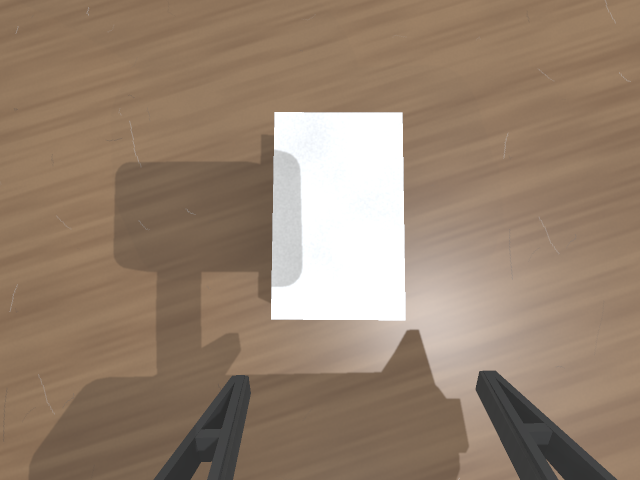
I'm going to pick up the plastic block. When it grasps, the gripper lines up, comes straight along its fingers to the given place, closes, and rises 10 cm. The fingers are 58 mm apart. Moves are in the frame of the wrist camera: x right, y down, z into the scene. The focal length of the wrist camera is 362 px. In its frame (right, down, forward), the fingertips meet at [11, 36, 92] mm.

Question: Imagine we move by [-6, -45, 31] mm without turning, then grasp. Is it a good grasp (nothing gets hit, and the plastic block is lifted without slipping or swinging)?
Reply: Yes.

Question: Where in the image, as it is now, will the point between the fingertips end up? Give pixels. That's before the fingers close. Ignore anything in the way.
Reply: [334, 214]

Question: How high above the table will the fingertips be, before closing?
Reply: 7 mm
